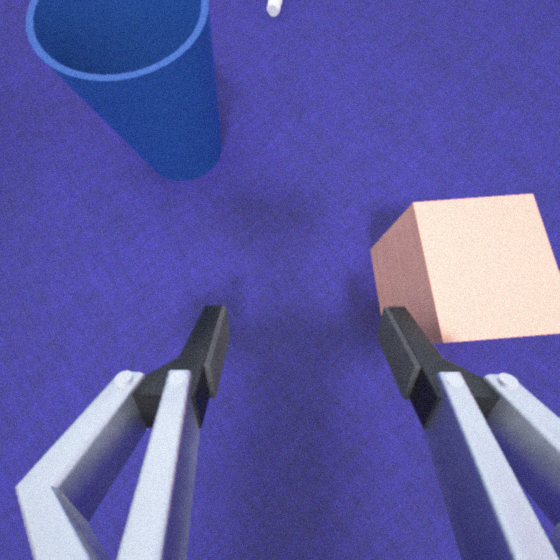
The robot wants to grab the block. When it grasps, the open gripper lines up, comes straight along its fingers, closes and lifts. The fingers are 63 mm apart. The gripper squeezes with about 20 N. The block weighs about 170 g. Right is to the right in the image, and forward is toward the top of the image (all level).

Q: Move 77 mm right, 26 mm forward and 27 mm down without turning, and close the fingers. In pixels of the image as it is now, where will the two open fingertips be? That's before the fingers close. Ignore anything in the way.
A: (384, 277) and (502, 277)

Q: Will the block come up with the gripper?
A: Yes.
